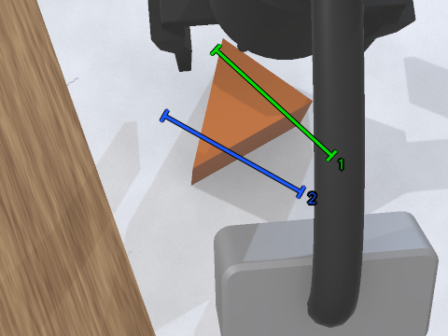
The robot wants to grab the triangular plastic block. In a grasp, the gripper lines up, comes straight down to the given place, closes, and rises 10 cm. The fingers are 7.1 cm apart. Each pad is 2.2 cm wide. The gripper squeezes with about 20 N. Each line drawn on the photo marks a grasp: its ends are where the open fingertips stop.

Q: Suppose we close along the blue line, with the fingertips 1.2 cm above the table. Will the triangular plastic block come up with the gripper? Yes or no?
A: Yes
